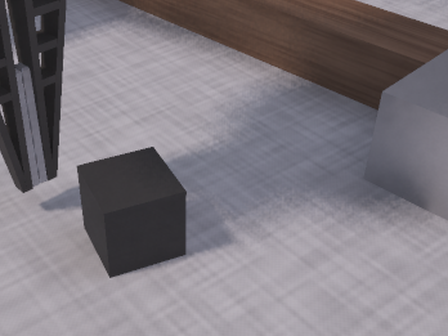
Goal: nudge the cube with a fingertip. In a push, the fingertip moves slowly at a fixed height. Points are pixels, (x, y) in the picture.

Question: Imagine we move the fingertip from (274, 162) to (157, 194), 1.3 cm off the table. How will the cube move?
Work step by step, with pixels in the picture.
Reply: In the picture, it goes mostly left.
The center of mass is at (132, 210). Projected to the push's height, it's at (131, 201).
The push's line passes through the center of mass.
Pushing left, through the center of mass, slides it with almost no turn.
Answer: It slides along with almost no turn.
